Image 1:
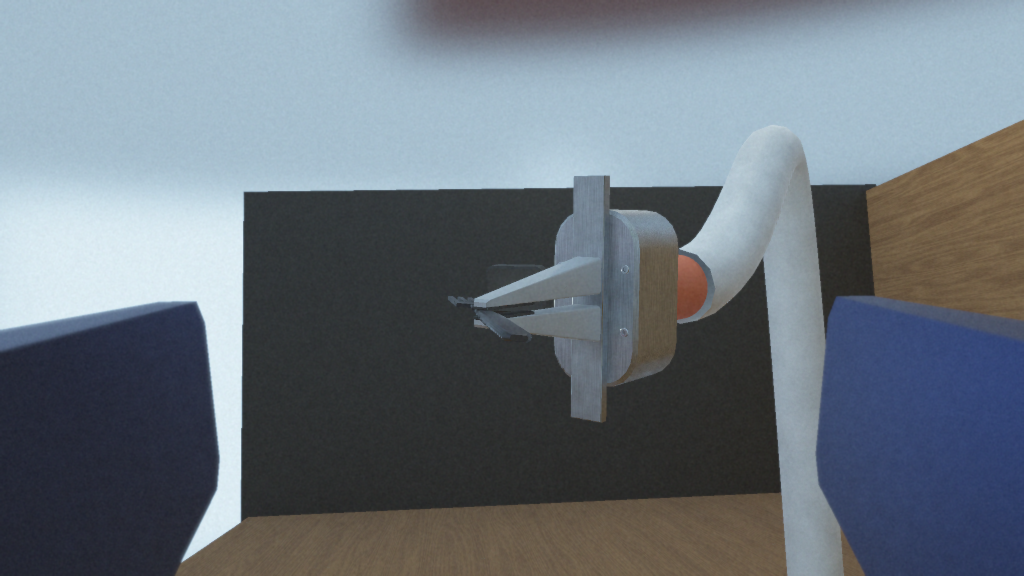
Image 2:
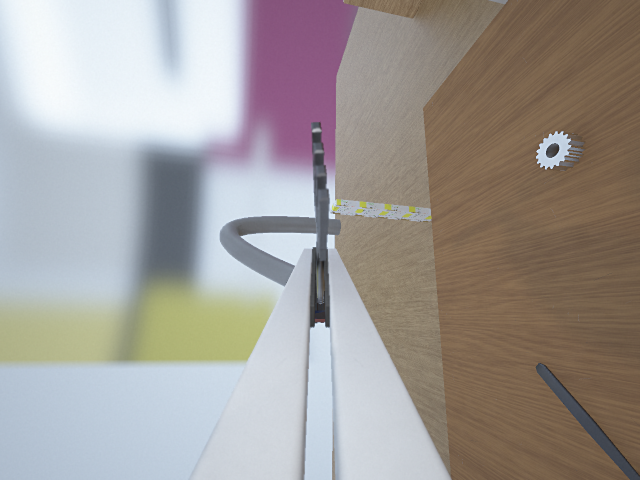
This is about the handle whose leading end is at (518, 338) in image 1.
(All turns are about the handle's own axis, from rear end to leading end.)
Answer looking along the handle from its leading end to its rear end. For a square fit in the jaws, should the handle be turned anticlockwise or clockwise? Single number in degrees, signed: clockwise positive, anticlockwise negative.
-5
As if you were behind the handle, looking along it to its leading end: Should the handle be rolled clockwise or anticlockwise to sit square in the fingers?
Clockwise
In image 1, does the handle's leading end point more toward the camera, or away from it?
Toward
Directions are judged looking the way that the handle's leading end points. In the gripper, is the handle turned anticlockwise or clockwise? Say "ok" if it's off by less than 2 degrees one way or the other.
Anticlockwise
